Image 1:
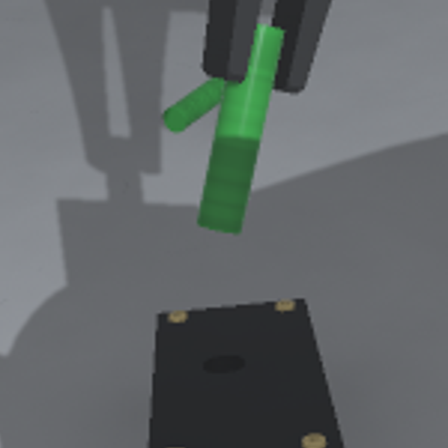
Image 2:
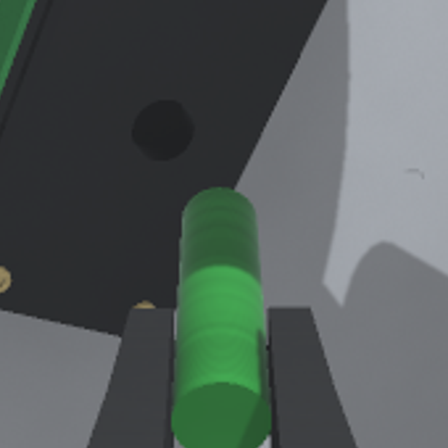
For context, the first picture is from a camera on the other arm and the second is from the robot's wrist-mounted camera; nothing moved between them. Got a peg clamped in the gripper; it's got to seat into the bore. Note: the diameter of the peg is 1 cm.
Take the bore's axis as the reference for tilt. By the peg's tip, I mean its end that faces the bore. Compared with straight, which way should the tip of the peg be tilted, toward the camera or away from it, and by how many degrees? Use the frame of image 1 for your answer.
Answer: Away from the camera, 9°
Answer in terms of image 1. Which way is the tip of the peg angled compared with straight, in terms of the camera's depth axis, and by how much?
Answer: Toward the camera, 9°
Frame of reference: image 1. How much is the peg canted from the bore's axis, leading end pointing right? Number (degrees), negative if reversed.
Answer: -17
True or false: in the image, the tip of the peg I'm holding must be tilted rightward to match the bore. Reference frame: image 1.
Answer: True
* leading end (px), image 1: [218, 228]
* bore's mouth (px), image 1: [224, 364]
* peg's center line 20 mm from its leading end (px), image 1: [238, 133]
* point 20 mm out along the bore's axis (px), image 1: [215, 280]
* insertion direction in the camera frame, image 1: [0.11, 0.88, 0.45]
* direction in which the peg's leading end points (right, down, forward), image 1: [-0.19, 0.93, 0.31]
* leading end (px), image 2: [219, 221]
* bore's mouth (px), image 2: [163, 131]
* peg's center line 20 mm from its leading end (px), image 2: [220, 303]
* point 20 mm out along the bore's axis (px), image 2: [205, 184]
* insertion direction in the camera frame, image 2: [-0.35, -0.54, 0.77]
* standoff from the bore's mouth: 31 mm
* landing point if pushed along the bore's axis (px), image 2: [152, 131]
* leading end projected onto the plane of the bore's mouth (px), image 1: [231, 362]
